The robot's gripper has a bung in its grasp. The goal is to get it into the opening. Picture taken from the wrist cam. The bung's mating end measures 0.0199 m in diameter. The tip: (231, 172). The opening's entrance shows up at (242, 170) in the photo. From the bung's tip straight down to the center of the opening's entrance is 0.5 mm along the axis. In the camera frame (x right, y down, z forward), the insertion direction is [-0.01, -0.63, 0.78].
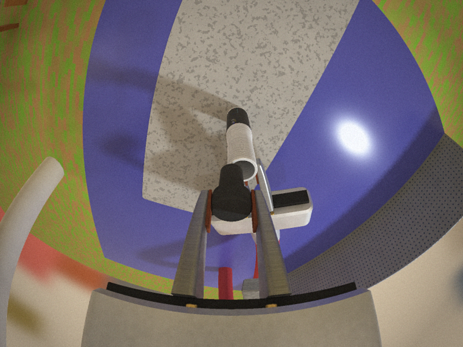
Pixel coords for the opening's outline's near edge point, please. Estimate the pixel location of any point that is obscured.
(242, 160)
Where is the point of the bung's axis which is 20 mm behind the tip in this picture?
(231, 190)
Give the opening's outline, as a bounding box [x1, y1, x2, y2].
[229, 160, 254, 180]
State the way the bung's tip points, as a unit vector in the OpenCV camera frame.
[0.00, -0.66, 0.75]
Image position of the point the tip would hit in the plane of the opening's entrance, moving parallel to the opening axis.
(231, 172)
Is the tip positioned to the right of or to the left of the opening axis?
Left
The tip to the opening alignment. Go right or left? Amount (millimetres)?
9.2 mm right
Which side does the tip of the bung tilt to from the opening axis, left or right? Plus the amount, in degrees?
1 deg right
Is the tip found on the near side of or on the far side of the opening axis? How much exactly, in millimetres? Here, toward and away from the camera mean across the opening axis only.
0.9 mm to the far side
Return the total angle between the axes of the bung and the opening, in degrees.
2
